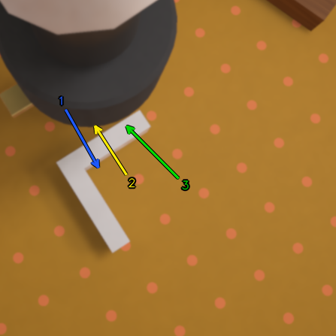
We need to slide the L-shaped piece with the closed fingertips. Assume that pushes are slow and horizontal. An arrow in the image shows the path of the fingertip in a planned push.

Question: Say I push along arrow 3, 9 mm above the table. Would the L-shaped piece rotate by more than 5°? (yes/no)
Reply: yes
